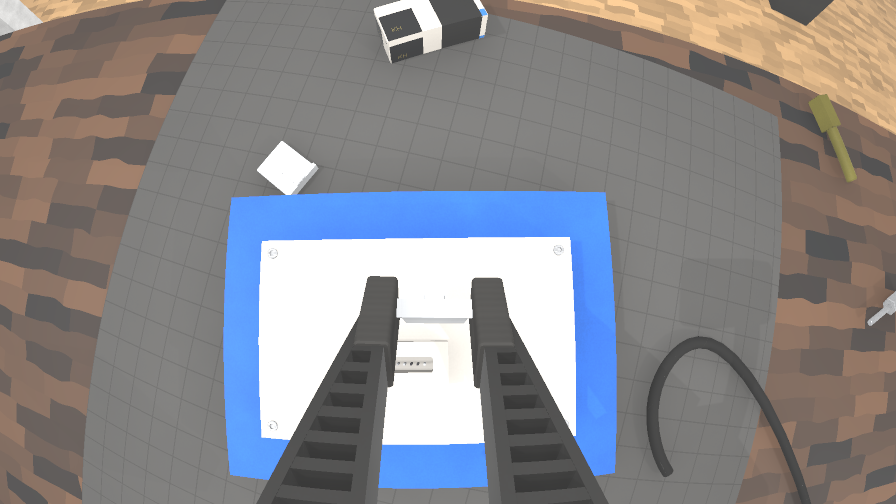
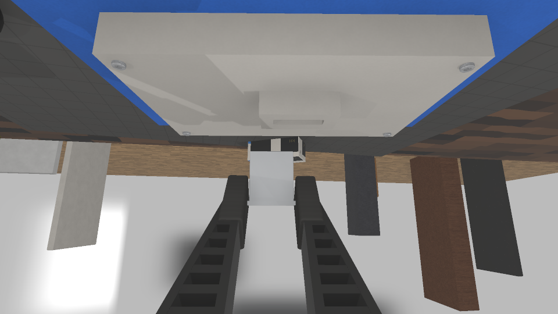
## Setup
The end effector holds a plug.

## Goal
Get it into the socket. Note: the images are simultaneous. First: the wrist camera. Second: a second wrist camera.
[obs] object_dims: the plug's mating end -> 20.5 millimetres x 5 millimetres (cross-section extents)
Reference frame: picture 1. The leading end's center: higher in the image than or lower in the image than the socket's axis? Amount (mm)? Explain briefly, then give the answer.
Leading end at (435, 316), socket at (403, 364)
Gap along the axis ≈ 8.5 mm
Pushed straight in, it lands at (435, 317)
Its miss has a component of 48.3 px up in the image
Scale that way ≈ 2.72 px/mm
Offset = 48.3 / 2.72 = 17.8 mm
Answer: Higher, 17.8 mm
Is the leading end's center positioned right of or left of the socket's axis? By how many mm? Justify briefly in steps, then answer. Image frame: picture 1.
Leading end at (435, 316), socket at (403, 364)
Gap along the axis ≈ 8.5 mm
Pushed straight in, it lands at (435, 317)
Its miss has a component of 31.2 px right
Scale that way ≈ 2.73 px/mm
Offset = 31.2 / 2.73 = 11.4 mm
Answer: Right, 11.4 mm
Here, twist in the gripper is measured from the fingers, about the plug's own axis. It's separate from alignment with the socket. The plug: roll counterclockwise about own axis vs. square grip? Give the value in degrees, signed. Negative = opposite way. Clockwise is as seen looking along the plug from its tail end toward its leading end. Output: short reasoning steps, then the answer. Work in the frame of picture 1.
Across its leading end, its midline runs from (405, 315) to (464, 316)
Square in the fingers, that would run from (405, 315) to (464, 316)
So it's rolled about 0°
Answer: 0
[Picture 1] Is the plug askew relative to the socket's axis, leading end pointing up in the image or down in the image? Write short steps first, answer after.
Leading end at (435, 316)
20 mm back along its center line: (434, 310)
If it were straight, that would be at (435, 314)
The difference has a component of 4.1 px up in the image
At about 3.3 px/mm, that's 4.1 / 3.3 = 1.2 mm
Its tail end leans asin(1.2 / 20) = 3° that way, so its leading end points down in the image
Answer: Down
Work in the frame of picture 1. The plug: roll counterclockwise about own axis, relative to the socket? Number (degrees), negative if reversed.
-1
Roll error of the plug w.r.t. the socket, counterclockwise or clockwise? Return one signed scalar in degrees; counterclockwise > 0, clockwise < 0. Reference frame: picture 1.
-1
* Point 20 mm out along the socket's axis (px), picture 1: (399, 369)
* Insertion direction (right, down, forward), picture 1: [-0.03, 0.18, 0.98]
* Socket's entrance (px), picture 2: (298, 122)
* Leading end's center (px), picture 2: (271, 152)
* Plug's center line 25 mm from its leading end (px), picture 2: (271, 204)
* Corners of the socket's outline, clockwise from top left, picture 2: (273, 119), (324, 119), (322, 124), (273, 124)
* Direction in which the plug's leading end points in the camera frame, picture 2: [0.00, -0.99, 0.17]
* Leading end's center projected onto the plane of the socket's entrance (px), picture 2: (271, 135)
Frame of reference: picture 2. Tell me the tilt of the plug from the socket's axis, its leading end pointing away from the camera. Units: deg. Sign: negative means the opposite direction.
-4
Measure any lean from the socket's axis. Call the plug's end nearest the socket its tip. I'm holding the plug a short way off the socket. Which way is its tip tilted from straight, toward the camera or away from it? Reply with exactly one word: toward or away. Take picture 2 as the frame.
toward
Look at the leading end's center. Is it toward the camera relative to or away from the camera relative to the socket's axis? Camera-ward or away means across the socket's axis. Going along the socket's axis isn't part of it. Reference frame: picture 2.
Away
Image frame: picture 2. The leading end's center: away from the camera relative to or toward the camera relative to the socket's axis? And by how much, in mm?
Away, 17.3 mm
